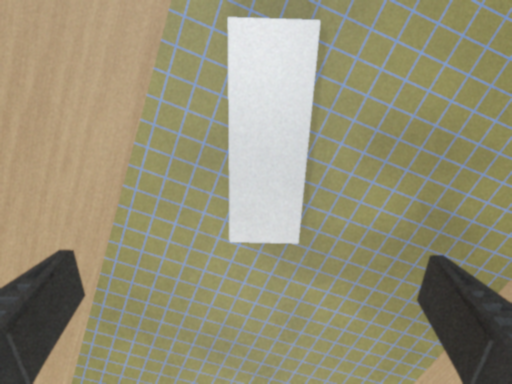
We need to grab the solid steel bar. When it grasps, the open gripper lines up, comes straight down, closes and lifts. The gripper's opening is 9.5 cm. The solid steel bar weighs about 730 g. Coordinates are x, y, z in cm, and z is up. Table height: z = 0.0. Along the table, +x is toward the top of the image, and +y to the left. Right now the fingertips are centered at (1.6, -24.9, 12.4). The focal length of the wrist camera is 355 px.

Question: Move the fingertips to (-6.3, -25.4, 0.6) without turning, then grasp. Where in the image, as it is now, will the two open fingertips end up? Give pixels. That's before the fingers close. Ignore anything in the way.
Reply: (192, 249) and (332, 251)

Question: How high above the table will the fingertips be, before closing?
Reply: 0.6 cm

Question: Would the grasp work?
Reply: No.
